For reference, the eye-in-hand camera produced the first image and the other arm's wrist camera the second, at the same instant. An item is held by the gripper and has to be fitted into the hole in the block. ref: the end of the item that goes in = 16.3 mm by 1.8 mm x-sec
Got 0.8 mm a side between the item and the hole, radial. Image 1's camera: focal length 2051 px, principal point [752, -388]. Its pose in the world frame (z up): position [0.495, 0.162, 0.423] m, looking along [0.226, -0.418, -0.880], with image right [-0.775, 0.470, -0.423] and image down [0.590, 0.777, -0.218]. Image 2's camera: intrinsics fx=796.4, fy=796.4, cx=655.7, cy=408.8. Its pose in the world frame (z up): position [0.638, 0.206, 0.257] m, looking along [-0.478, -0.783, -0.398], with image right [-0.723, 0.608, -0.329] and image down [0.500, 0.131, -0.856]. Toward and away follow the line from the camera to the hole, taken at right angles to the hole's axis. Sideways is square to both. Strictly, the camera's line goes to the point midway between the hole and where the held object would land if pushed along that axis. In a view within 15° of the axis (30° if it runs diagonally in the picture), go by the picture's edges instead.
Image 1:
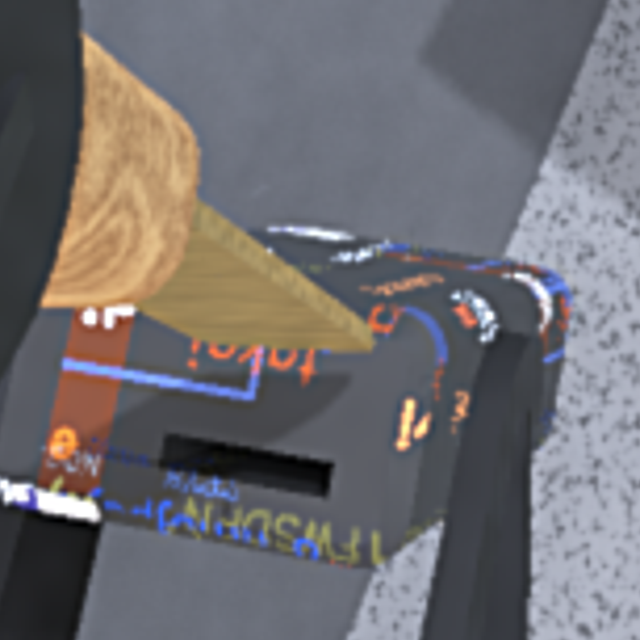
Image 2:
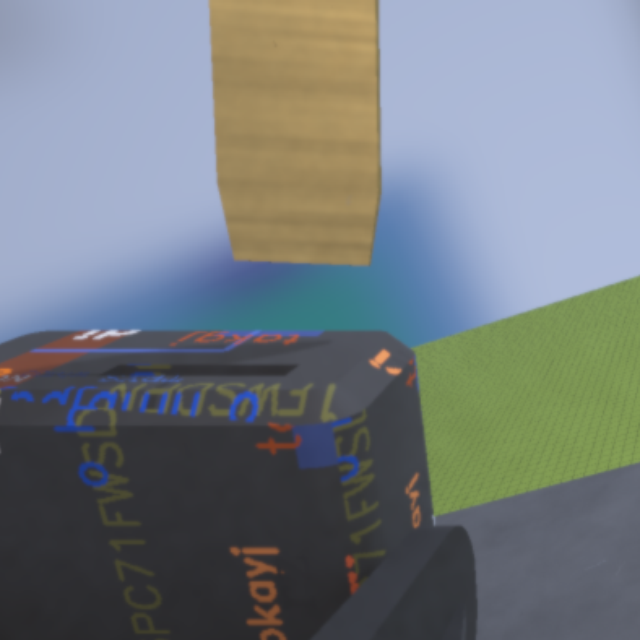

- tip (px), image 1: [303, 344]
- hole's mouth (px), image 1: [245, 465]
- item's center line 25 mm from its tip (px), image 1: [240, 306]
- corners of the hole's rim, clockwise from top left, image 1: [165, 432], [334, 462], [327, 498], [158, 468]
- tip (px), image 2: [303, 263]
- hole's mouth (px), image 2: [200, 370]
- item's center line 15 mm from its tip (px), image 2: [299, 119]
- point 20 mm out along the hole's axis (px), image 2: [153, 154]
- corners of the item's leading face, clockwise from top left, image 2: [234, 260], [368, 265], [370, 266], [237, 260]
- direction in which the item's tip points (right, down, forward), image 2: [-0.04, 0.99, 0.15]
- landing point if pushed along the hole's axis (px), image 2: [314, 332]
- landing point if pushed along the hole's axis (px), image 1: [326, 337]
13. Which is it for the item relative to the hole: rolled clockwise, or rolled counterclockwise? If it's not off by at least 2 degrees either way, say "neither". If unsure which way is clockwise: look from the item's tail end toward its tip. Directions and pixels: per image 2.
counterclockwise
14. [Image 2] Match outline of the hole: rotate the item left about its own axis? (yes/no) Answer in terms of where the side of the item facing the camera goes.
yes
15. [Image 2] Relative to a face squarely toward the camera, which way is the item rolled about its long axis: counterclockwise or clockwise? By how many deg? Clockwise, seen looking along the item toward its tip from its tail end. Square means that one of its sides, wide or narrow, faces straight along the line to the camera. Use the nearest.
16 degrees clockwise
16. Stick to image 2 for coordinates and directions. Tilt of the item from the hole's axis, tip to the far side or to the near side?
near side
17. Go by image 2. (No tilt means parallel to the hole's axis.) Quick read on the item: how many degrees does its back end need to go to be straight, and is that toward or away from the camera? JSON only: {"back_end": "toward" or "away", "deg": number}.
{"back_end": "toward", "deg": 10}
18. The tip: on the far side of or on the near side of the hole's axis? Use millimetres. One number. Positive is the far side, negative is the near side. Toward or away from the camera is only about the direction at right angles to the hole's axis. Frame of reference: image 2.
9
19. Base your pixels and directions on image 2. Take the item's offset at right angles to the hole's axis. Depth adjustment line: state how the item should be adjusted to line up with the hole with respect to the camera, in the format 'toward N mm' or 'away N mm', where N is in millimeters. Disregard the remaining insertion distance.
toward 9 mm
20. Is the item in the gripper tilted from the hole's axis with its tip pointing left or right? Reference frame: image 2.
left
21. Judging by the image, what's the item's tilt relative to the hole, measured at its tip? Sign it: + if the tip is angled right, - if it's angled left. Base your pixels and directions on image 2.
-8°
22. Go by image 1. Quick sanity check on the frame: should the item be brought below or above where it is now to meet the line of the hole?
Below
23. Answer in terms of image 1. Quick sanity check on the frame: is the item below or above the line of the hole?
Above
